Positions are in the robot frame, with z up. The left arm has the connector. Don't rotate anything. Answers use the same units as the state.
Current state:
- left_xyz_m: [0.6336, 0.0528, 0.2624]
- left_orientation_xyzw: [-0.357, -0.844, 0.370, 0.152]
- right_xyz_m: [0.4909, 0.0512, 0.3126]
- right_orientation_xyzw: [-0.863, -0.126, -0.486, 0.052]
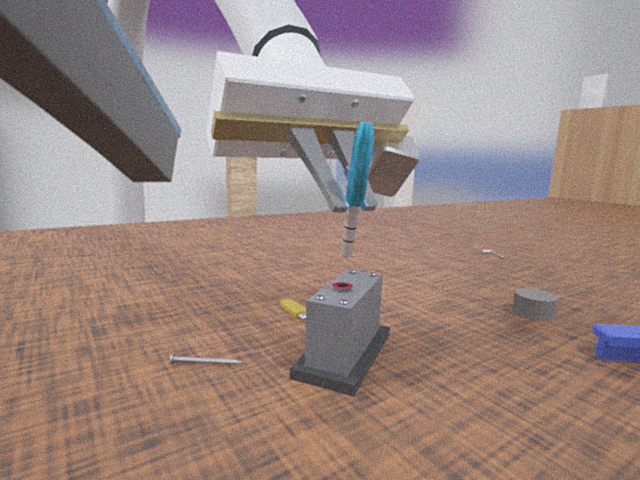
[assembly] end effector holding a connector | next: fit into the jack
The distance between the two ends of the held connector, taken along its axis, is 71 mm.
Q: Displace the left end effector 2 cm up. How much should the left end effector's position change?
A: [0.0000, 0.0000, 0.0200]
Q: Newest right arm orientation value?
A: [-0.863, -0.126, -0.486, 0.052]
